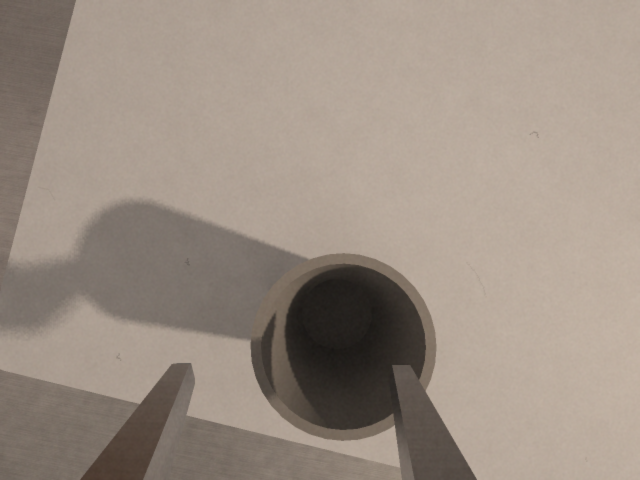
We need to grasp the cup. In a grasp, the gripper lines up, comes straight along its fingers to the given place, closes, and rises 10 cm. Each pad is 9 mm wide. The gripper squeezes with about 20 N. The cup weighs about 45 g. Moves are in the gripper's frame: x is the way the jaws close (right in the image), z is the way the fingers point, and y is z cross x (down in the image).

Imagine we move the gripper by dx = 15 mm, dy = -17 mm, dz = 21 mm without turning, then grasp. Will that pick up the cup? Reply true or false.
false

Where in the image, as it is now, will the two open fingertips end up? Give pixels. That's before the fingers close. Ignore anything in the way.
[248, 282] and [434, 282]
